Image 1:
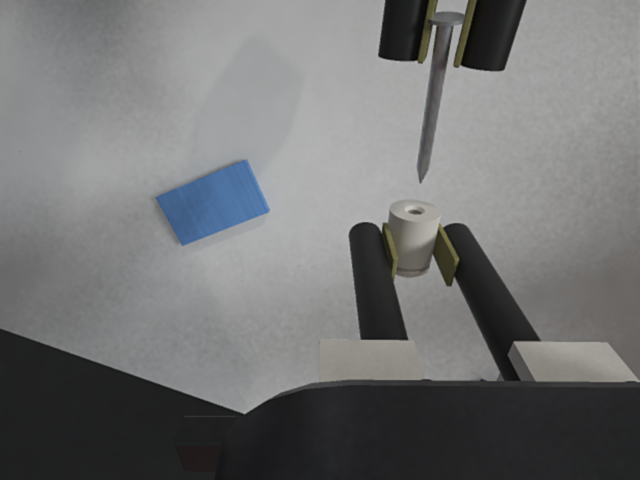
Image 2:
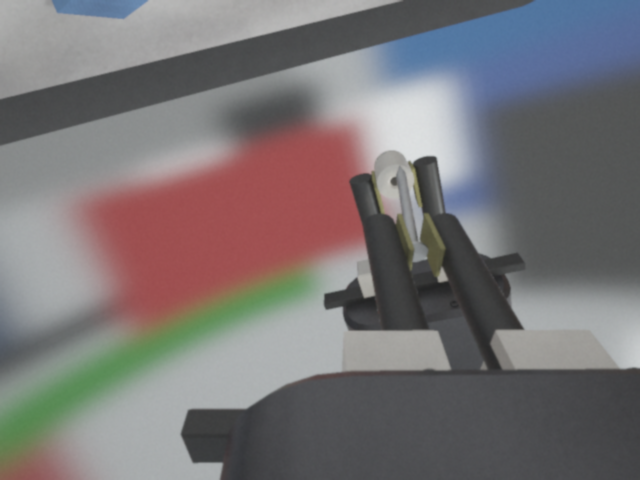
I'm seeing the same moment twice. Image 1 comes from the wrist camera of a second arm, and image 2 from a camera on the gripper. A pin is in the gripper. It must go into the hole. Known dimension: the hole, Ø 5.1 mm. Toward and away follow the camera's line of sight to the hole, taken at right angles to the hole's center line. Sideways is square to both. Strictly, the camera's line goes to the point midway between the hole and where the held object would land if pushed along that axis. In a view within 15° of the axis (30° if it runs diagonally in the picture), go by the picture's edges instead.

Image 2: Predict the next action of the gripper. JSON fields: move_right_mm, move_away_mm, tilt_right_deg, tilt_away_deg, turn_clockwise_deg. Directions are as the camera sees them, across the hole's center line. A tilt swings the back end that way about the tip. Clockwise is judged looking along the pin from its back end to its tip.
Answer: {"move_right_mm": -4.3, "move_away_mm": 9.7, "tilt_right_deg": 6, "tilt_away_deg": -13, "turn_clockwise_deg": 0}

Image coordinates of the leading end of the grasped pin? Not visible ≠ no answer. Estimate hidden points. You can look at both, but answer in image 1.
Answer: (420, 183)

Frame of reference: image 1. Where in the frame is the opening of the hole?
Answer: (414, 210)

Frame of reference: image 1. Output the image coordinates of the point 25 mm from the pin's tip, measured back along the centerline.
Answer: (430, 121)

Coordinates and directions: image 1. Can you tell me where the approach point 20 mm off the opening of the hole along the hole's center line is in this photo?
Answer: (423, 156)

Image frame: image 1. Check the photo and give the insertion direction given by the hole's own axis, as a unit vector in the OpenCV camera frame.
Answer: [-0.01, 0.86, 0.52]

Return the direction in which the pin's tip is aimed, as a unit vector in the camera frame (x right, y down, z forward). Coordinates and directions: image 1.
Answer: [0.07, 0.71, 0.70]

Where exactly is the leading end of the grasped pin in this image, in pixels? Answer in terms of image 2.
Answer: (399, 166)

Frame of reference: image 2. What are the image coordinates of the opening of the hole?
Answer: (395, 182)

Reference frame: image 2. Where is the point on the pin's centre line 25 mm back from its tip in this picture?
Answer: (405, 199)

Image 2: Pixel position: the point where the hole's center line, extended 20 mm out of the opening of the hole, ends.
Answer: (400, 198)

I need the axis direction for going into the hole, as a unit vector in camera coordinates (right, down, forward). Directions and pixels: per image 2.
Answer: [0.06, -0.52, 0.85]

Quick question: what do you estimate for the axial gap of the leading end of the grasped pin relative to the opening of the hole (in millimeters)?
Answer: 6.4 mm

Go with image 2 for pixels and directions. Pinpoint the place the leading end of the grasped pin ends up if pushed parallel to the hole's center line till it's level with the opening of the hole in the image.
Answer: (398, 161)

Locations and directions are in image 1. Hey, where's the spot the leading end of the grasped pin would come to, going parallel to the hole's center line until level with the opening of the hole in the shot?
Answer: (417, 198)
